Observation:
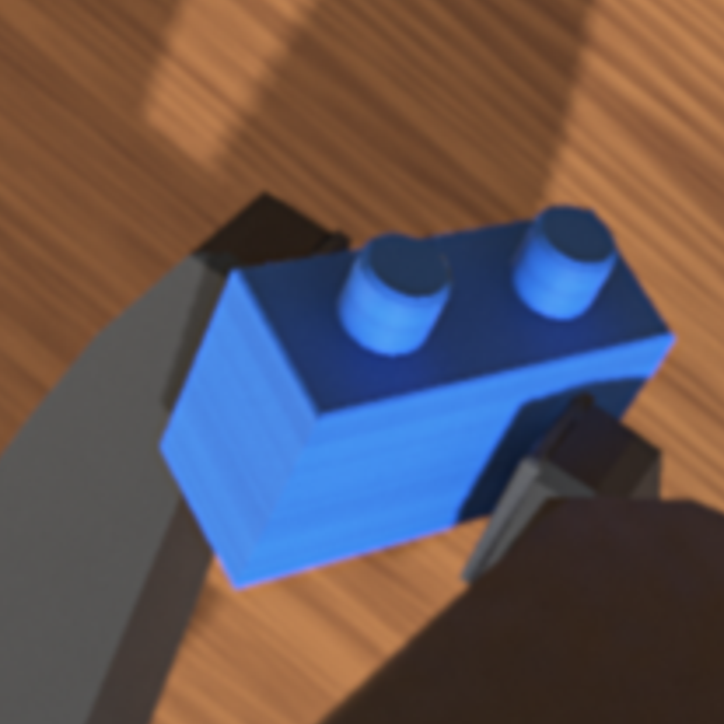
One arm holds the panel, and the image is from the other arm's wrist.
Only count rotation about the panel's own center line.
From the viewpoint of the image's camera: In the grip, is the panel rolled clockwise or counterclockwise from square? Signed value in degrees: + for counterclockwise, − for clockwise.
-31
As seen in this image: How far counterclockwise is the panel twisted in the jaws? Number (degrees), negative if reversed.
-31
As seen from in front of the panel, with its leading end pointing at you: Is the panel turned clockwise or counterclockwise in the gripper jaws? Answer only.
clockwise
